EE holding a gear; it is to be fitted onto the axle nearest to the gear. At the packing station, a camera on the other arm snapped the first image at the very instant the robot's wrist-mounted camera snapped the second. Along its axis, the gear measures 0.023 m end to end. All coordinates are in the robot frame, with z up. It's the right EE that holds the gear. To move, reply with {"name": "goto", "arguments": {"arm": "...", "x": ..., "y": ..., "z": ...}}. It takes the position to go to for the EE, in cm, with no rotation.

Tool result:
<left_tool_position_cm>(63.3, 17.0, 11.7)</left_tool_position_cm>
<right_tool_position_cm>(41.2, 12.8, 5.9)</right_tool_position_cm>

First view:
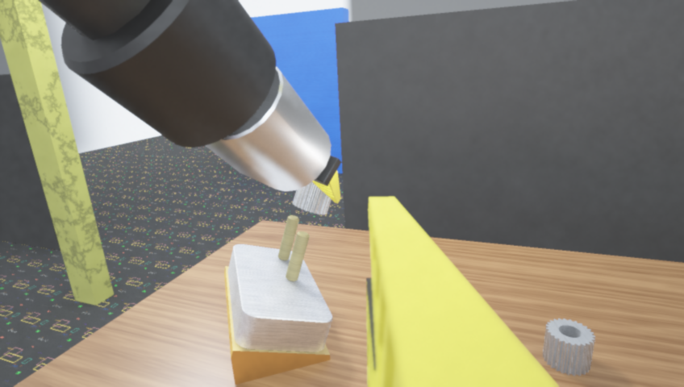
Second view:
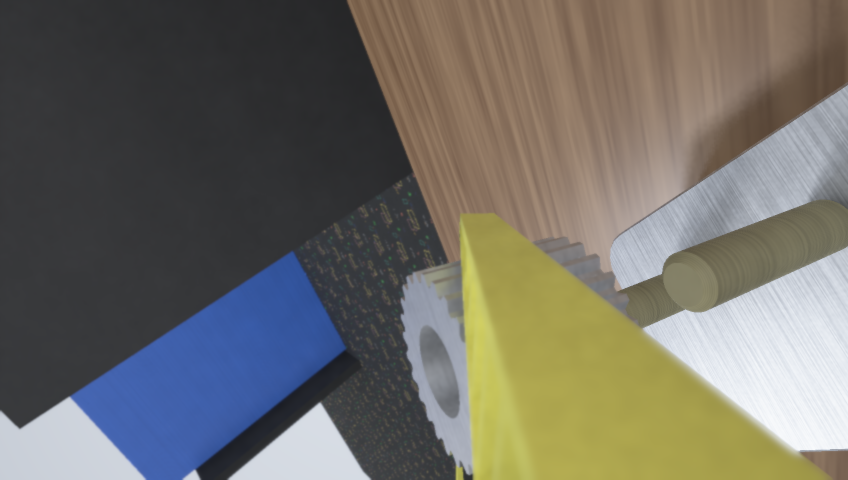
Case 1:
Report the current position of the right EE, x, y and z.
(41.2, 12.8, 5.9)
